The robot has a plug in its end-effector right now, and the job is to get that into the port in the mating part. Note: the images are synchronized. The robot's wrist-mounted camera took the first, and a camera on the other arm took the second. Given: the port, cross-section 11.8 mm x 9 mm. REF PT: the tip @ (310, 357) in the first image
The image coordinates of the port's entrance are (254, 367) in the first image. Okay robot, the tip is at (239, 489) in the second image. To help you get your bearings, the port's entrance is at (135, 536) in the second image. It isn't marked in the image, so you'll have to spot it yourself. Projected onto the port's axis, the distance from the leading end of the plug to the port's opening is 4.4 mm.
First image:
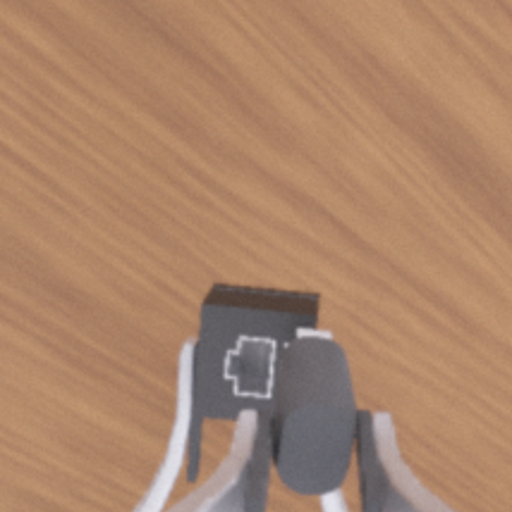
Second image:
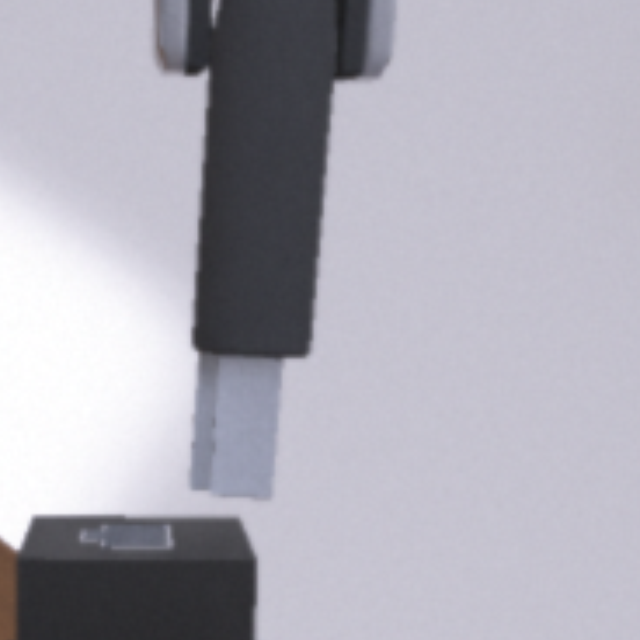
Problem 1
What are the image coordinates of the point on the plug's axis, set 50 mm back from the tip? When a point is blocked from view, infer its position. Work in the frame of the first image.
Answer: (315, 446)
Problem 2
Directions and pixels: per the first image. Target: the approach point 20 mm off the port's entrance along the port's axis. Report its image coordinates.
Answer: (245, 396)
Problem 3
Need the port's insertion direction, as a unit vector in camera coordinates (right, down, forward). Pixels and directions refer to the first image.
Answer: [0.05, -0.30, 0.95]
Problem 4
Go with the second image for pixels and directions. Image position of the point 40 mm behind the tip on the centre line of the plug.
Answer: (267, 106)
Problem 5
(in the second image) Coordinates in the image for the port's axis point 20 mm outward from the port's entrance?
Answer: (137, 348)
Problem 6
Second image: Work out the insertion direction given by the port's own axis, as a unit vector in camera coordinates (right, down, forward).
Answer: [0.00, 0.97, 0.25]
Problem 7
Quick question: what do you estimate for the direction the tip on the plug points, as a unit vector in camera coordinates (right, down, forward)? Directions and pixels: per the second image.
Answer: [-0.05, 0.97, 0.25]
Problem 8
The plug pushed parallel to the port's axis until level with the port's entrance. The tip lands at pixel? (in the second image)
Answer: (238, 529)
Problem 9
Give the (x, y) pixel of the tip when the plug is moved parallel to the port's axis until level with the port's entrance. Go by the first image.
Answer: (310, 351)
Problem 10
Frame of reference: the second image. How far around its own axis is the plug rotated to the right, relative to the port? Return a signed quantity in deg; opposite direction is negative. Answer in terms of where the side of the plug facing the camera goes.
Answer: -2
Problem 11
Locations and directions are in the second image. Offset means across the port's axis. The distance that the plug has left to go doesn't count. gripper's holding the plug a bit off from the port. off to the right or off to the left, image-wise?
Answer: to the right
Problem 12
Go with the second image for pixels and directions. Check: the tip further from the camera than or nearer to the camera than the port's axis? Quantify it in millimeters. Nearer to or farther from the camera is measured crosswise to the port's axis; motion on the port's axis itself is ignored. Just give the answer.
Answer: Further, 5.0 mm
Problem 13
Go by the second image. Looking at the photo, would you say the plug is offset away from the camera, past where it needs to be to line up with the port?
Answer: Yes
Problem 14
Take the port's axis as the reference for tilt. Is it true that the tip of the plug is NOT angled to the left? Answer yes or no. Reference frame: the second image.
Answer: no
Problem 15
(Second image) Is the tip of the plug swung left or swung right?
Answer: It's swung left.
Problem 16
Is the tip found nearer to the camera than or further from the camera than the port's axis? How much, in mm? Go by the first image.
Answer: Nearer, 5.7 mm
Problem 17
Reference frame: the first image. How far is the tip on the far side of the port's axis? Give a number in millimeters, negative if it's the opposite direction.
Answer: -5.7
